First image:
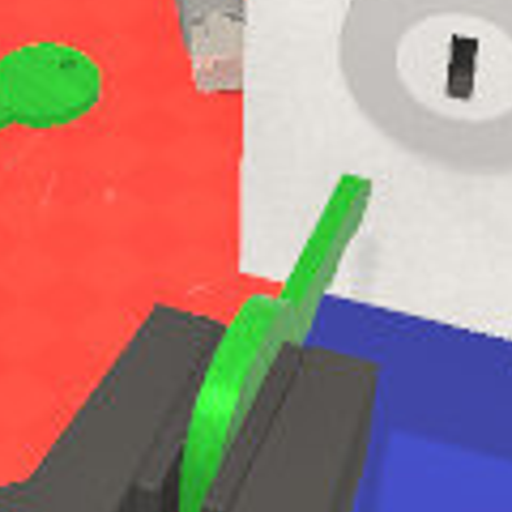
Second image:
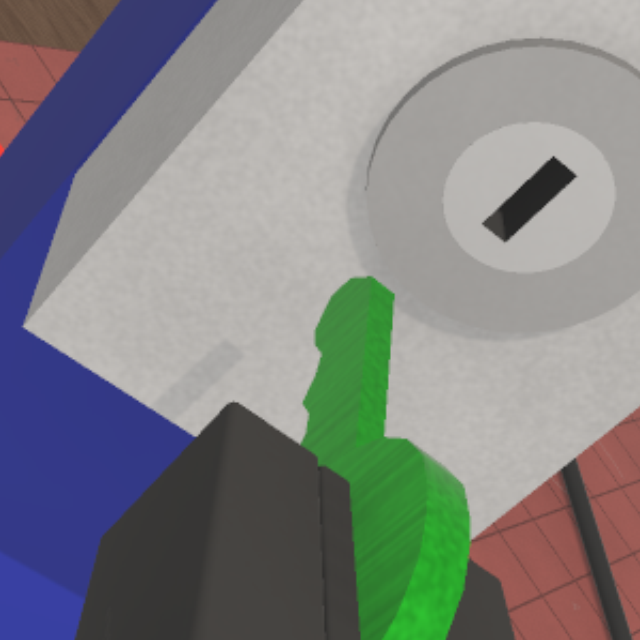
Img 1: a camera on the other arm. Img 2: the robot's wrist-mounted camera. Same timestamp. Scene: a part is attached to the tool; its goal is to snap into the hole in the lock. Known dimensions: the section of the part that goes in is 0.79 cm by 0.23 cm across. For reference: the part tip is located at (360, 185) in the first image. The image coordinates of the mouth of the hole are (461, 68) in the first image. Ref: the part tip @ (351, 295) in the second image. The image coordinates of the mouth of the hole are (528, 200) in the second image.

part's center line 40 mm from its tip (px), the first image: (226, 448)
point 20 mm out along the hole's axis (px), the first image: (410, 189)
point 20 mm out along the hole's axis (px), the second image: (544, 346)
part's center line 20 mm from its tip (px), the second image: (334, 454)
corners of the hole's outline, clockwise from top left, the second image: (481, 223), (553, 155), (577, 175), (505, 242)
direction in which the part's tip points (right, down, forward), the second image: [0.06, -0.64, 0.77]
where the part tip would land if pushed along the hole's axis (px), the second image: (355, 244)
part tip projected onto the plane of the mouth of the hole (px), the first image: (380, 141)
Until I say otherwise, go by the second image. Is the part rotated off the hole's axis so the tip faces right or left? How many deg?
right, 1°
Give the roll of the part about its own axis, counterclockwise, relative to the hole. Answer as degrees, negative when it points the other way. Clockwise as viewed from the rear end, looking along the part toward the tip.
-1
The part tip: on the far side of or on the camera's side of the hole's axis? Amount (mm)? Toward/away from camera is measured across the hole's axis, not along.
far side, 3.7 mm
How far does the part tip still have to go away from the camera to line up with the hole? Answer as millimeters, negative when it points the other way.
-3.7
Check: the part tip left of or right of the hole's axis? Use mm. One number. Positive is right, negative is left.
-14.3
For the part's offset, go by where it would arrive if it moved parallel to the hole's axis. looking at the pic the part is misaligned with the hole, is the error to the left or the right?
to the left
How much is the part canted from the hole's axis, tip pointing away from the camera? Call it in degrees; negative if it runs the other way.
1
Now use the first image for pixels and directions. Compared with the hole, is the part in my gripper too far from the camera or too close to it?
It's too far from the camera.
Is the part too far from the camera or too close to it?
Too far from the camera, by 14.0 mm.
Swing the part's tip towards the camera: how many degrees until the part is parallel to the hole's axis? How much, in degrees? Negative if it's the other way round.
0
